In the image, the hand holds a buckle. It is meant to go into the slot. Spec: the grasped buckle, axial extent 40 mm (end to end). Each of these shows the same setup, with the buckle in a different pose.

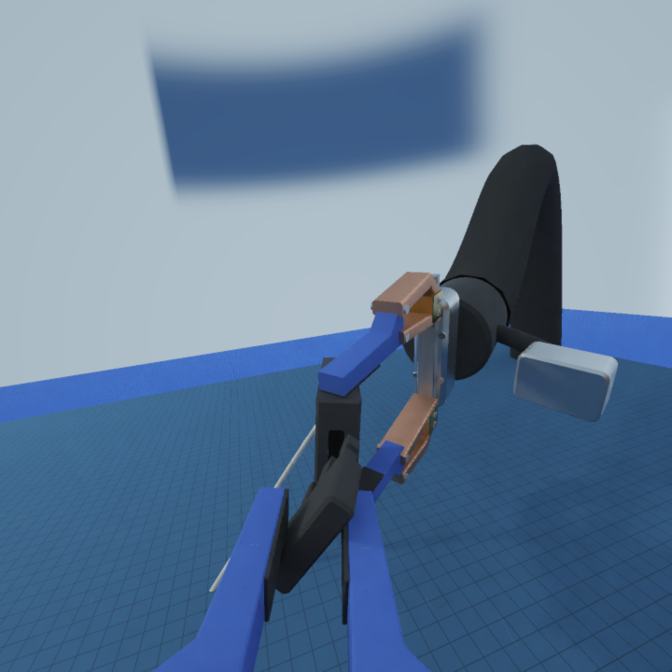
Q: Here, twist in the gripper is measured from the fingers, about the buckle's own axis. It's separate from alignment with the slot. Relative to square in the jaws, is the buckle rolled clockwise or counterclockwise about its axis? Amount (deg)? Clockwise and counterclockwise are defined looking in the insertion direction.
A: clockwise, 31.4°

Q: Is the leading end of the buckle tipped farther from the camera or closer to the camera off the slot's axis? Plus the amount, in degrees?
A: farther, 0.4°

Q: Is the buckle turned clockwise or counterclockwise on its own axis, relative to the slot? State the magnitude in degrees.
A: clockwise, 31.4°
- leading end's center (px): (333, 464)
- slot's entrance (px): (335, 467)
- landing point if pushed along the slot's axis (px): (333, 455)
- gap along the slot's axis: 6.3 mm

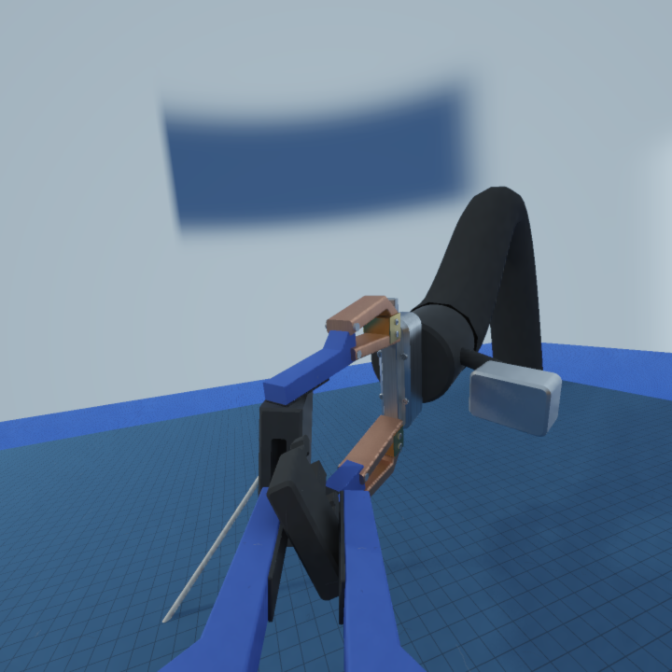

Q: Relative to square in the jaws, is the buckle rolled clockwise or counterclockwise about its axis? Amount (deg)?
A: counterclockwise, 27.9°

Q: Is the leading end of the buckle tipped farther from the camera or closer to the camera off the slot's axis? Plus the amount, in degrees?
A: 0.0°

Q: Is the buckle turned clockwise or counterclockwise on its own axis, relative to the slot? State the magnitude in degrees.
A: counterclockwise, 27.9°
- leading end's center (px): (316, 469)
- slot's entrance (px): (278, 476)
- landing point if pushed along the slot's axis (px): (318, 458)
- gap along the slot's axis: 8.7 mm

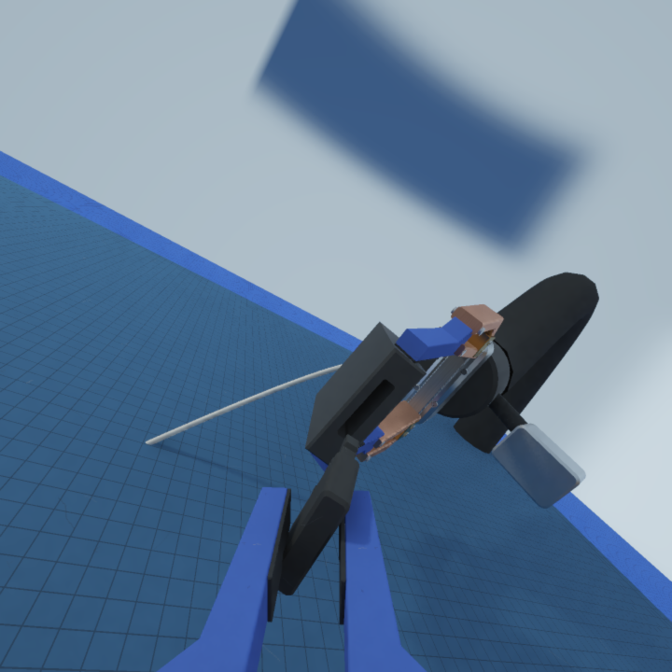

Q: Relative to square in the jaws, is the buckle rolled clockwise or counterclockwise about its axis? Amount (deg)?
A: clockwise, 26.8°

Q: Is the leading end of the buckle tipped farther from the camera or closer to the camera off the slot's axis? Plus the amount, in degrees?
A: farther, 4.1°

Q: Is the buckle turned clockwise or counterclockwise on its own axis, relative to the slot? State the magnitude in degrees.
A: counterclockwise, 10.7°
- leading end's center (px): (335, 466)
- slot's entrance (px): (365, 410)
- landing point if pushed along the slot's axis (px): (336, 440)
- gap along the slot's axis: 19.5 mm

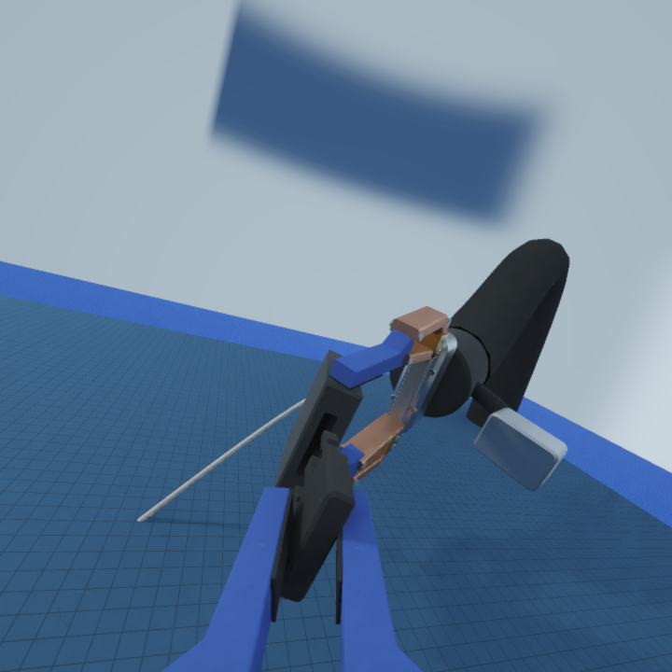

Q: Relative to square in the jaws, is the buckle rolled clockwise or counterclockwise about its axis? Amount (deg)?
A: clockwise, 23.8°

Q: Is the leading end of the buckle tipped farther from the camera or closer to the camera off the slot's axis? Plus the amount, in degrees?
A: closer, 0.9°

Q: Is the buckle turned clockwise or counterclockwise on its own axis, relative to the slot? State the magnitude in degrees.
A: clockwise, 0.9°
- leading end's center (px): (314, 463)
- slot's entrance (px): (316, 445)
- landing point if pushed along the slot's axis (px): (317, 438)
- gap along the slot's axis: 19.7 mm

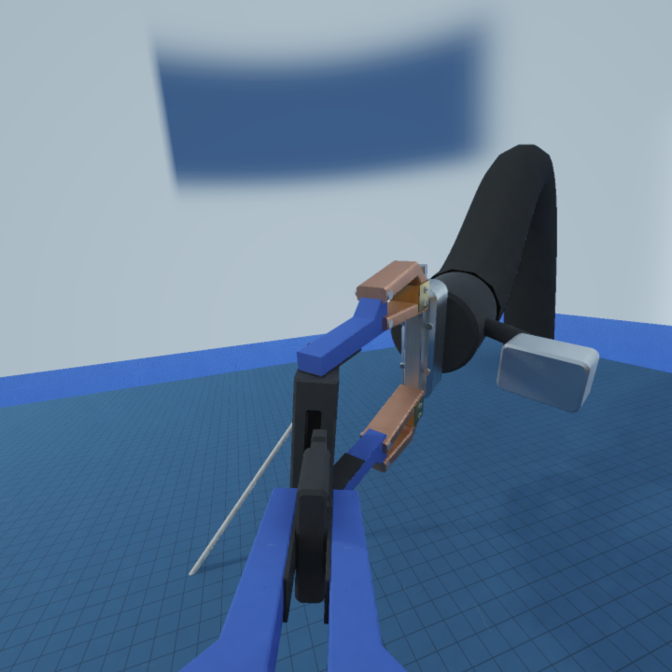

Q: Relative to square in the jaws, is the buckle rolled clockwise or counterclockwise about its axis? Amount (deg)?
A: 0.0°

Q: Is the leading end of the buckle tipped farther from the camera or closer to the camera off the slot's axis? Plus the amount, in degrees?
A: 0.0°

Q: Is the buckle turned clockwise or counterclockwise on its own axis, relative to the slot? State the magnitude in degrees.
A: counterclockwise, 1.5°
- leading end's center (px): (319, 463)
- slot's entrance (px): (311, 447)
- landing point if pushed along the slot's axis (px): (320, 452)
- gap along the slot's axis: 7.8 mm

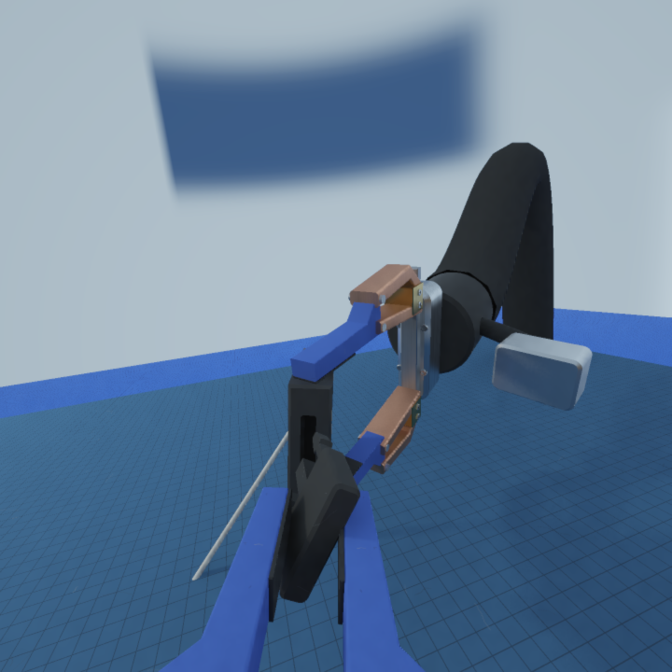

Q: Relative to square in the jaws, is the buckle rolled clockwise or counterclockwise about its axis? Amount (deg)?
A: clockwise, 24.8°

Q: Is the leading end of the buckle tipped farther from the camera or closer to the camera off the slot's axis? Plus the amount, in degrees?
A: farther, 4.8°

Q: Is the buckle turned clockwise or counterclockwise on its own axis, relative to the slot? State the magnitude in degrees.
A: clockwise, 25.2°
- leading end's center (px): (305, 466)
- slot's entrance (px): (307, 452)
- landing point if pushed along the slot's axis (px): (307, 453)
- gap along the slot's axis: 9.8 mm

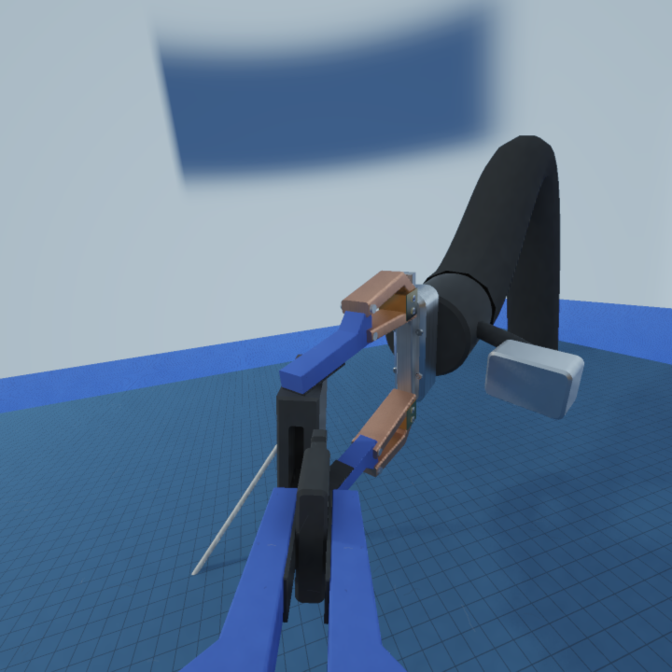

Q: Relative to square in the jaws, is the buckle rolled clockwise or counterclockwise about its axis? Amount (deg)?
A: 0.0°

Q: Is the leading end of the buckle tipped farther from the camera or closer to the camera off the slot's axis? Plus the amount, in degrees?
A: farther, 1.8°

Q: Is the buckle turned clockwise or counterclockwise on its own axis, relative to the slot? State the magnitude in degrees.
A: clockwise, 0.1°
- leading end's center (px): (319, 463)
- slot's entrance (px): (296, 461)
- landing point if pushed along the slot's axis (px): (321, 446)
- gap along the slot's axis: 11.9 mm

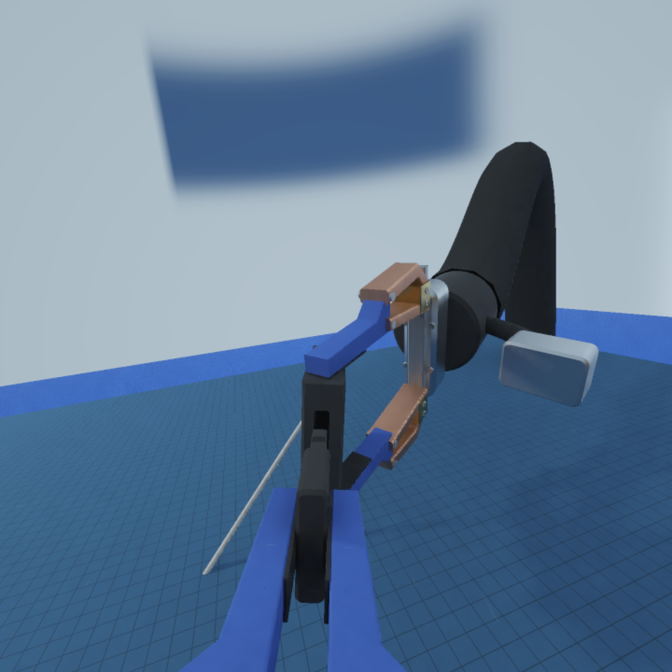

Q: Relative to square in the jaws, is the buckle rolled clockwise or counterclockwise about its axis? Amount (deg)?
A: 0.0°

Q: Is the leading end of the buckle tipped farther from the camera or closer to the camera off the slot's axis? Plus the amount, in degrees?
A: 0.0°

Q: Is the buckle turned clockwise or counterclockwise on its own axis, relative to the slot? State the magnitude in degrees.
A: 0.0°
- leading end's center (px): (319, 463)
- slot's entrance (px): (320, 447)
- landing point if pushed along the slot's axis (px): (320, 447)
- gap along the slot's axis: 12.2 mm
